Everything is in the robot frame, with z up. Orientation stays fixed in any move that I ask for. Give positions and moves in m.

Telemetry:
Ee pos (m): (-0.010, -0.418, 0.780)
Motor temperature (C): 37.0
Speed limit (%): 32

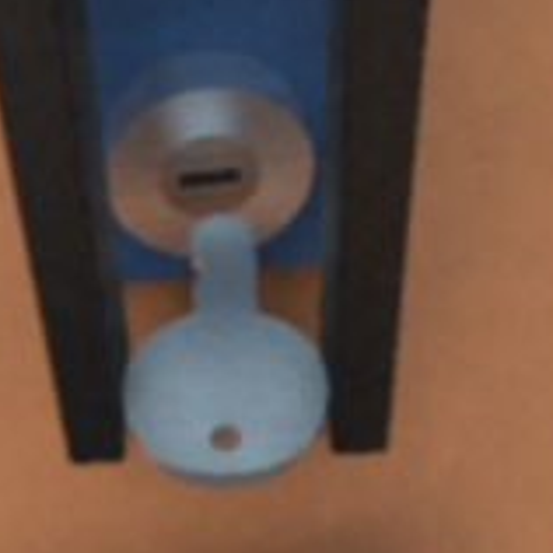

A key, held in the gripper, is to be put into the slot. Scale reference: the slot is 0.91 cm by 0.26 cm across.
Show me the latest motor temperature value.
37.0 C

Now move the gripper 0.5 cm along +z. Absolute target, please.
(-0.010, -0.418, 0.785)
